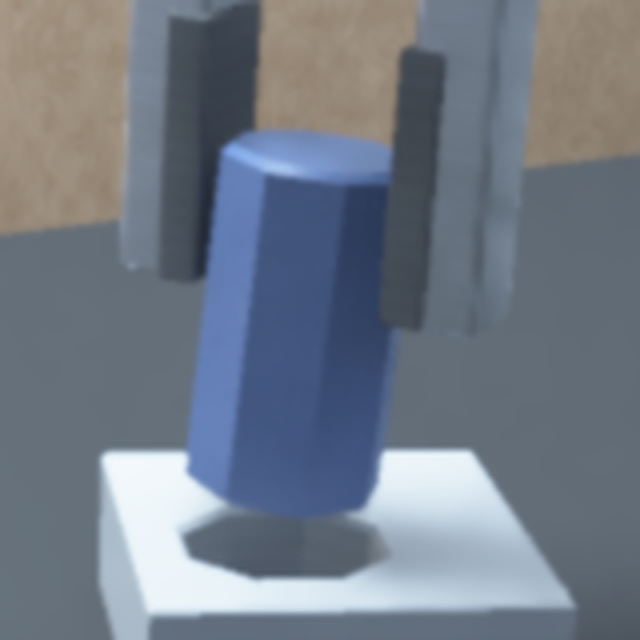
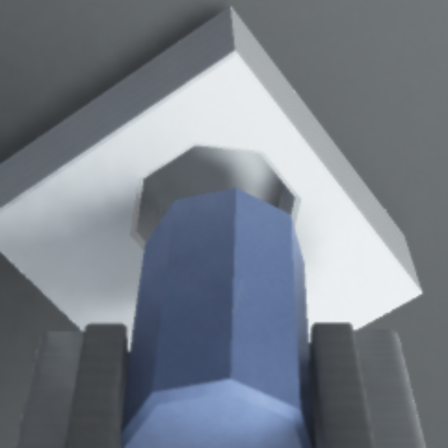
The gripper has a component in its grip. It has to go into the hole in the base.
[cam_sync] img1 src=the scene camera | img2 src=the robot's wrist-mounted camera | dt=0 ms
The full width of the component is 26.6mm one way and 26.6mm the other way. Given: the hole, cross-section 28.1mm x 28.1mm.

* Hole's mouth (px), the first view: [282, 541]
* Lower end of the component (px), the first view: [281, 486]
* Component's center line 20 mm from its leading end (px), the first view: [298, 353]
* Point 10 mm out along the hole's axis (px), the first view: [285, 475]
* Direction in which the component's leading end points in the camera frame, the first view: [-0.12, 0.95, 0.30]
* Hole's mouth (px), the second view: [215, 217]
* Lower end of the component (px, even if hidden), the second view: [225, 249]
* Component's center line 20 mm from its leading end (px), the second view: [222, 322]
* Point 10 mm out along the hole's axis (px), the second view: [216, 248]
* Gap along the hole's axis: 7.4 mm
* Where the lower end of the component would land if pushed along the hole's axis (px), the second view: [223, 227]
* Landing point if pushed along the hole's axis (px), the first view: [278, 534]
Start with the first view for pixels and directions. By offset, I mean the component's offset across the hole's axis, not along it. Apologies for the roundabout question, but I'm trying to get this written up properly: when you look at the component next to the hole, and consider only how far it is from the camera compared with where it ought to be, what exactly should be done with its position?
Move it closer to the camera
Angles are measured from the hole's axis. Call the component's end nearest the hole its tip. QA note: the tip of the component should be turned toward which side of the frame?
Right
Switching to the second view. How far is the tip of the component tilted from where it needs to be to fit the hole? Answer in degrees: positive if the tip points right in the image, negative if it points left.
+3°
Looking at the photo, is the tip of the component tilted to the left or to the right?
To the right.
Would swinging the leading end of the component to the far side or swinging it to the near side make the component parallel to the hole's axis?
Far side
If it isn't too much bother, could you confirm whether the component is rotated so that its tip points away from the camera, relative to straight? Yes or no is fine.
No
